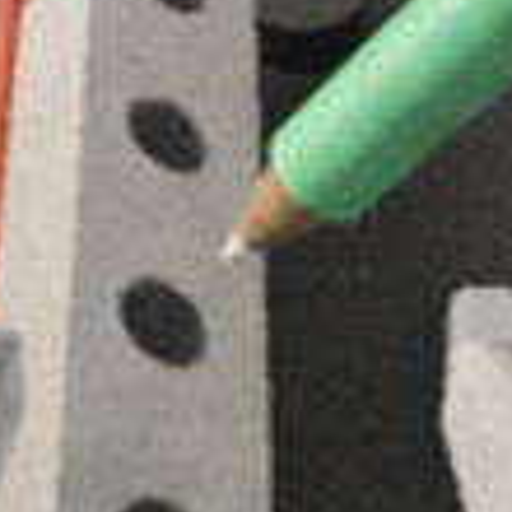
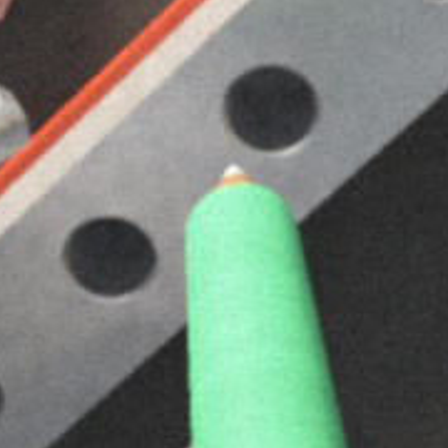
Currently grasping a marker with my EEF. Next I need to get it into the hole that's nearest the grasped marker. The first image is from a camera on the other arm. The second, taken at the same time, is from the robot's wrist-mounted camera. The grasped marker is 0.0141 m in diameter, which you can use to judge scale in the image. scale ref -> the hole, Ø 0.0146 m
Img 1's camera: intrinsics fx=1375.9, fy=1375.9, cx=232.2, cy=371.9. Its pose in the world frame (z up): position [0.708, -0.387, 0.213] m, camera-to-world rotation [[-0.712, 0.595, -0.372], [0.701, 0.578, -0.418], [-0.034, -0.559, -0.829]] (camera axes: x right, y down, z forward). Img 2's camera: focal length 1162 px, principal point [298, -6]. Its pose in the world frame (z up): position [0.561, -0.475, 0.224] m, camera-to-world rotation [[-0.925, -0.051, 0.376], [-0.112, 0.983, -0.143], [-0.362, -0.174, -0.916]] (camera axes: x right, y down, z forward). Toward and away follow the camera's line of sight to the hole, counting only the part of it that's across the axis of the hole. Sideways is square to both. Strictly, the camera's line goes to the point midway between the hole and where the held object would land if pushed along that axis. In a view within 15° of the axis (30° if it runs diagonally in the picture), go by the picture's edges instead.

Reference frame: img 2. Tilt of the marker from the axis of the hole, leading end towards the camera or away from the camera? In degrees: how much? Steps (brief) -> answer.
Leading end at [233, 171]
50 mm back along its center line: [260, 379]
If it were straight, that would be at [217, 365]
The difference has a component of 13.9 px away from the camera
At about 8.7 px/mm, that's 13.9 / 8.7 = 1.6 mm
Its rear end leans asin(1.6 / 50) = 2° that way, so its leading end points towards the camera
Answer: 2° towards
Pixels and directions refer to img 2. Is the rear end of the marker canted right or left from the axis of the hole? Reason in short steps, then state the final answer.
Leading end at [233, 171]
50 mm back along its center line: [260, 379]
If it were straight, that would be at [217, 365]
The difference has a component of 43.1 px right
At about 9.8 px/mm, that's 43.1 / 9.8 = 4.4 mm
Its rear end leans asin(4.4 / 50) = 5° that way, so its leading end points left
Answer: right
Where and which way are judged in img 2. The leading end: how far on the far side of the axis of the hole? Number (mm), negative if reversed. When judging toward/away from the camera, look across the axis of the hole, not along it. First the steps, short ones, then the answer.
Img 2: leading end at [233, 171], hole at [271, 111]
Img 1: leading end at [227, 258], hole at [167, 321]
Let g be the gap along the axis, d the offset away from img 2's camera, and s the offset to the right in img 2
s ≈ -5.3 mm
In img 2 it looks 8.6 mm out along the axis: 0.34 g + 0.94 d + 0.04 s = 8.6
In img 1 it looks 11.6 mm out along the axis: 0.71 g - 0.17 d + 0.69 s = 11.6
Solving: g = 21.8 mm, d = 1.5 mm
Answer: 1.5
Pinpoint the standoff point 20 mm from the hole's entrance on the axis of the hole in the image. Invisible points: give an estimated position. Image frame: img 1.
[238, 246]
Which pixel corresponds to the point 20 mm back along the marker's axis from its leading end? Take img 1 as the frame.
[322, 170]
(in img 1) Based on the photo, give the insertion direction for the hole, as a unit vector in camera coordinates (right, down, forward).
[-0.52, 0.48, 0.70]
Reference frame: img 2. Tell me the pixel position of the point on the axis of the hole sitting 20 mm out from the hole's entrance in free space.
[271, 159]
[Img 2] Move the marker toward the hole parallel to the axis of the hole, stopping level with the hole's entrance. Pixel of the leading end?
[237, 117]
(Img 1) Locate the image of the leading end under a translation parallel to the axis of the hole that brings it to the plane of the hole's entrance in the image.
[148, 340]
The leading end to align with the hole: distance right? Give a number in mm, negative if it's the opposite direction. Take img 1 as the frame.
0.0
